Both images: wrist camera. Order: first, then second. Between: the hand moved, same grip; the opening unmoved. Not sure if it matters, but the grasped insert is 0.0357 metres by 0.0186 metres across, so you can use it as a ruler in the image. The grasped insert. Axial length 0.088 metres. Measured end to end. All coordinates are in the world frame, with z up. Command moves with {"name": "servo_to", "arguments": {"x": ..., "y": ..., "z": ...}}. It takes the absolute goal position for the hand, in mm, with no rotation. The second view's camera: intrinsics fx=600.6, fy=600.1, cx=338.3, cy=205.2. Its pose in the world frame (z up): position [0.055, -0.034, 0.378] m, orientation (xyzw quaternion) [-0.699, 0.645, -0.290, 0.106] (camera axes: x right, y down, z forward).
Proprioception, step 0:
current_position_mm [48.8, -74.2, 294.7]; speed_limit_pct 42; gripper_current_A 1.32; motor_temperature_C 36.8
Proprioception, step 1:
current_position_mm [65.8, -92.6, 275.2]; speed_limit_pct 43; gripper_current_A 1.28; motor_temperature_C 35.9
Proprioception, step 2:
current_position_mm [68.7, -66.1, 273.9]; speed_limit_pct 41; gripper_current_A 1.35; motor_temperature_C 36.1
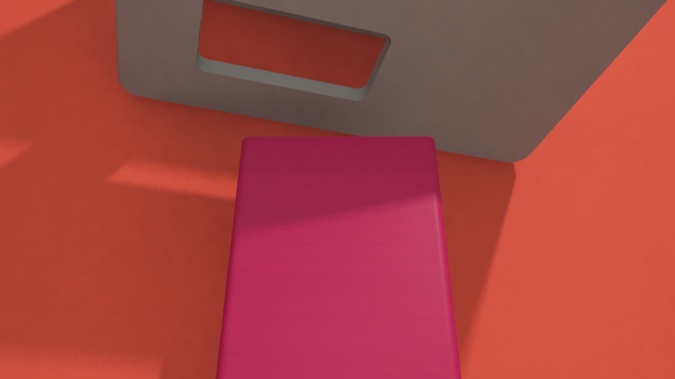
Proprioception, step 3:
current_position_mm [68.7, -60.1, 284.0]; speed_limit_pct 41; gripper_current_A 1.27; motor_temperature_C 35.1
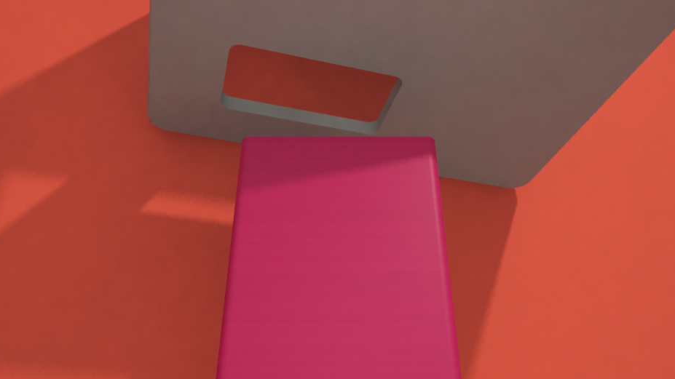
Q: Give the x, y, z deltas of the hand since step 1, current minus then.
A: [2.9, 32.5, 8.8]

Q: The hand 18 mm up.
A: {"name": "servo_to", "arguments": {"x": 68.7, "y": -60.1, "z": 302.0}}

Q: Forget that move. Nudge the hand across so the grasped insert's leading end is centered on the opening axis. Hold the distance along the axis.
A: {"name": "servo_to", "arguments": {"x": 68.7, "y": -54.4, "z": 281.5}}
